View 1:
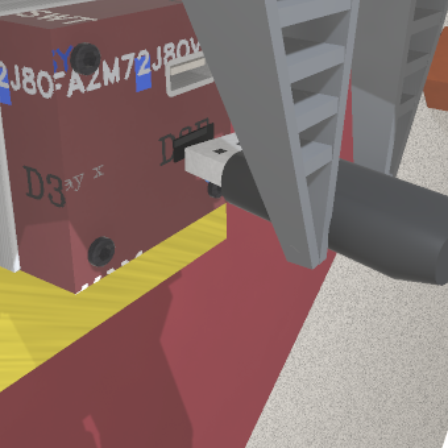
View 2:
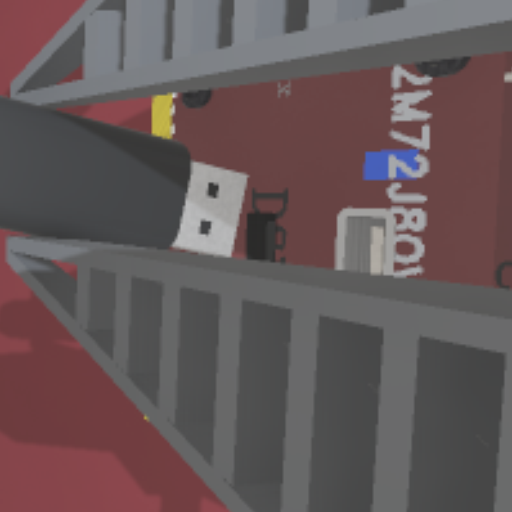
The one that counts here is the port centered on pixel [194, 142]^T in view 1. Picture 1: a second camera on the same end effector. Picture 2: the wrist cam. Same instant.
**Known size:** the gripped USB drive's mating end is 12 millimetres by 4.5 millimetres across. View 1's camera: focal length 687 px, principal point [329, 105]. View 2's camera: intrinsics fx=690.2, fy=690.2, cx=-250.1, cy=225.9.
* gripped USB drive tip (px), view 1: [210, 150]
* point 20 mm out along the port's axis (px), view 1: [279, 164]
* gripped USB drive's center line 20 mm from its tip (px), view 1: [290, 182]
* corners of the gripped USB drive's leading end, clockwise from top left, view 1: [183, 147], [235, 131], [235, 154], [184, 171]
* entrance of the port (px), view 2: [260, 253]
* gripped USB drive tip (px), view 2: [226, 215]
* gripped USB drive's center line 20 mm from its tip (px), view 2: [112, 189]
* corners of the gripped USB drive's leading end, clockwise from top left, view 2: [221, 174], [249, 174], [232, 257], [204, 254]
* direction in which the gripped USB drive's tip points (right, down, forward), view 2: [0.95, 0.18, 0.24]
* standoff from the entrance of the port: 8.9 mm
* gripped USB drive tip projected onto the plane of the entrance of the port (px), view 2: [275, 214]
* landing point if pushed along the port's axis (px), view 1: [173, 141]
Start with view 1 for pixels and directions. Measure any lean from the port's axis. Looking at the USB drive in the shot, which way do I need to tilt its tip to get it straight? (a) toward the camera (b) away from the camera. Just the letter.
a
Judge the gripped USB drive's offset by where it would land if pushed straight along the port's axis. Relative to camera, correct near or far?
Far
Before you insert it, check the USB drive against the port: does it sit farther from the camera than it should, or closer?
Closer
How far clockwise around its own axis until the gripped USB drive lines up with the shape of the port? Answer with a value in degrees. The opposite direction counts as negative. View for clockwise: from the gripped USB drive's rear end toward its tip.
-1
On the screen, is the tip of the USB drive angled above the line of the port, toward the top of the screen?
Yes
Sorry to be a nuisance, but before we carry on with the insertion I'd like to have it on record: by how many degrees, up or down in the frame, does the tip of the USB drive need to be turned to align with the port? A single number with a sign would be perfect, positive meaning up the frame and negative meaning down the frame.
-5°
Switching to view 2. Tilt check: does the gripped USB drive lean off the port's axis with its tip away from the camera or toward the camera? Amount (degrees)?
away, 1°
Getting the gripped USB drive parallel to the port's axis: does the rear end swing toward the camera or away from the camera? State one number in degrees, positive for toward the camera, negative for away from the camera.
-1
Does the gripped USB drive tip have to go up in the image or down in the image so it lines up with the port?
down
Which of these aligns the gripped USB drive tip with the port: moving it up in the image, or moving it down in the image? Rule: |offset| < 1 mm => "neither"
down
